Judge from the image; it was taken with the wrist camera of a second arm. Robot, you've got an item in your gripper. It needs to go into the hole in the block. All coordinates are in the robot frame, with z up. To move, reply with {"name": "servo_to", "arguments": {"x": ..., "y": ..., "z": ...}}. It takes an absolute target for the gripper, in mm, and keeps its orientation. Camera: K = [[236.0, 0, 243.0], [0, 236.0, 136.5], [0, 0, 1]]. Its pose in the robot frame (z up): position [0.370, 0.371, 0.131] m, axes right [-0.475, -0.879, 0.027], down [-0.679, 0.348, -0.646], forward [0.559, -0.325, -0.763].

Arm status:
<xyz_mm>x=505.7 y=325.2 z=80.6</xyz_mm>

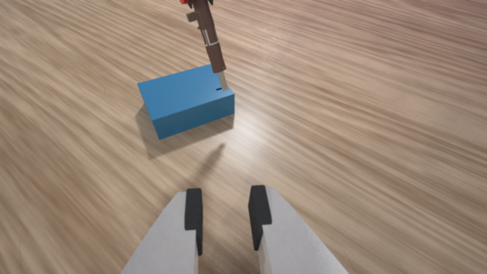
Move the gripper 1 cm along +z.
{"name": "servo_to", "arguments": {"x": 505.7, "y": 325.2, "z": 90.6}}
